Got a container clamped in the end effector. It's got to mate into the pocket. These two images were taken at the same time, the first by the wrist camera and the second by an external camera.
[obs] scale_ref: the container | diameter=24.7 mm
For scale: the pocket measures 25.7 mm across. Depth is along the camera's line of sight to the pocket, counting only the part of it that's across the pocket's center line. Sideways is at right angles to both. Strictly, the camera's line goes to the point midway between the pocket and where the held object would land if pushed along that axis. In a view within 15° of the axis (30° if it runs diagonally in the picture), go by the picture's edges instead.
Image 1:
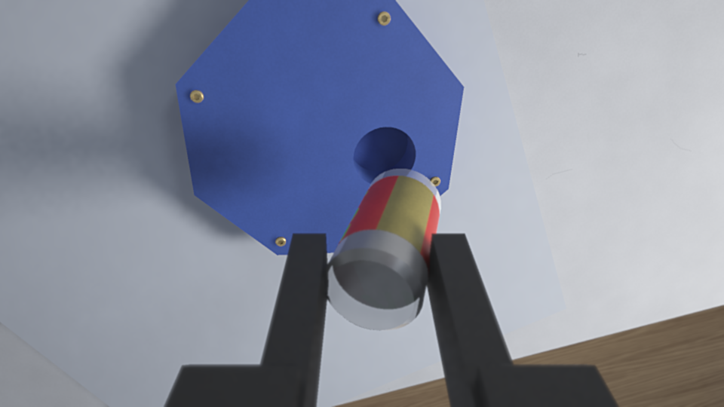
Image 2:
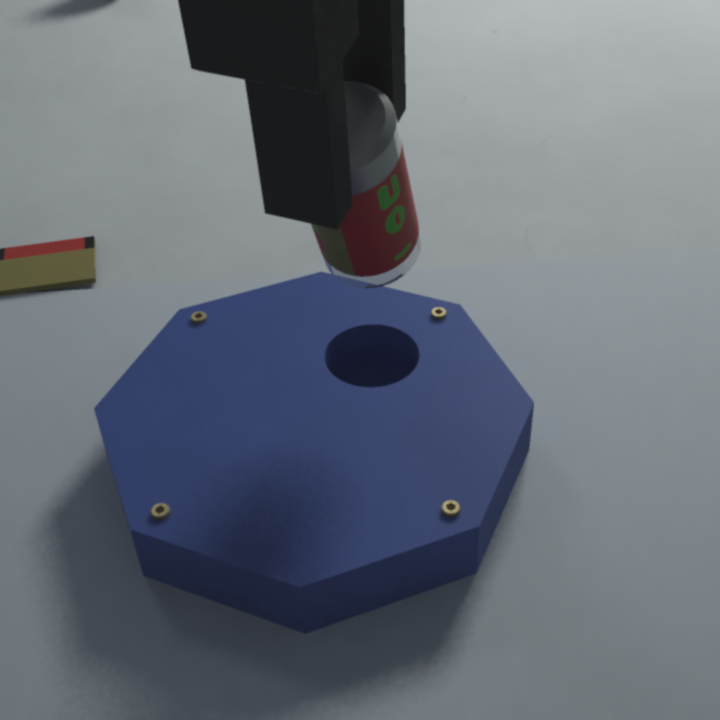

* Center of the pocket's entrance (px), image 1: (384, 157)
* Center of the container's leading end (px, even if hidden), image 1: (404, 200)
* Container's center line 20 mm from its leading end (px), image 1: (393, 231)
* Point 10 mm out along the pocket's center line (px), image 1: (389, 167)
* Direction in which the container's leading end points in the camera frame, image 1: [0.25, -0.46, 0.85]
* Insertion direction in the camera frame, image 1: [-0.13, -0.47, 0.87]
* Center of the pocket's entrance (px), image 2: (371, 354)
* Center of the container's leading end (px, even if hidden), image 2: (373, 249)
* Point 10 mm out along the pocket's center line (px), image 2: (370, 326)
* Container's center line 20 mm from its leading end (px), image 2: (359, 202)
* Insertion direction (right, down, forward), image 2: [0.04, 0.75, 0.67]
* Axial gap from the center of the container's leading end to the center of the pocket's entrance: 35 mm
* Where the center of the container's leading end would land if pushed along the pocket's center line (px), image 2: (376, 355)
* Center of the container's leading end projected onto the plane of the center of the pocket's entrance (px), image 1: (385, 160)
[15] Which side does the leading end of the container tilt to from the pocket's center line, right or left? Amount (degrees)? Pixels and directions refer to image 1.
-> 20° right
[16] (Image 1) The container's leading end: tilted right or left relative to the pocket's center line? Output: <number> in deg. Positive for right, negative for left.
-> 20
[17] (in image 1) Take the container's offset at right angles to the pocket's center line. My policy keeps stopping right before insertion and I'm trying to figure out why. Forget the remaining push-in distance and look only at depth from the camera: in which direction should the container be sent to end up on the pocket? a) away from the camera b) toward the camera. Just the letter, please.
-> b
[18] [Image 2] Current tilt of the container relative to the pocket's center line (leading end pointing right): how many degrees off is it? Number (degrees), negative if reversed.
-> 8
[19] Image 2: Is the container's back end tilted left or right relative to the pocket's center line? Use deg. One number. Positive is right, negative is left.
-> -8
